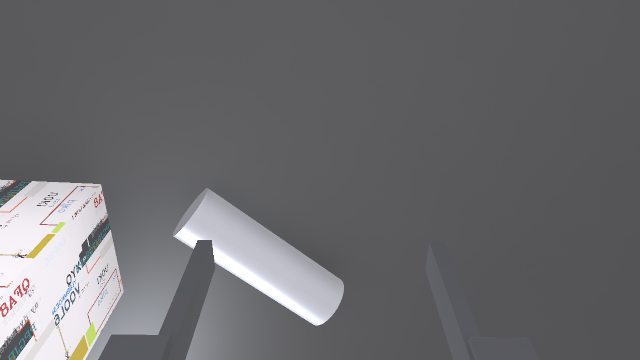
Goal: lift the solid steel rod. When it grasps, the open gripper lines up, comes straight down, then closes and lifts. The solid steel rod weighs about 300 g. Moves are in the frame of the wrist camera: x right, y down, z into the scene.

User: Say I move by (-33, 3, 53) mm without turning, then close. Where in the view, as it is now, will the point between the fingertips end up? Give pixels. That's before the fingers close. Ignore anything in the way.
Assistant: (249, 241)

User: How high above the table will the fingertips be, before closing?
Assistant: 8 mm

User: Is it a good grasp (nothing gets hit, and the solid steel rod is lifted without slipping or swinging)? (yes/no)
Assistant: yes

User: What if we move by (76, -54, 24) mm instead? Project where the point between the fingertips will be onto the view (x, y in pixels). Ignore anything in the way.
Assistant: (512, 108)

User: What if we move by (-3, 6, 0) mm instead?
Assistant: (311, 271)

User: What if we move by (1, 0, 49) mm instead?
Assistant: (323, 236)

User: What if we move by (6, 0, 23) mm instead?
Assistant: (335, 244)
